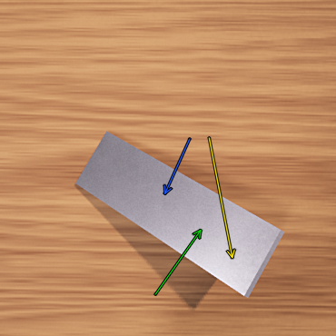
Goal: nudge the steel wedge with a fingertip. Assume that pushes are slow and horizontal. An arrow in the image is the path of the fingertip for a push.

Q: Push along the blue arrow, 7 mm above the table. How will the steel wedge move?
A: It slides, and turns counterclockwise by about 30° (seen from above).
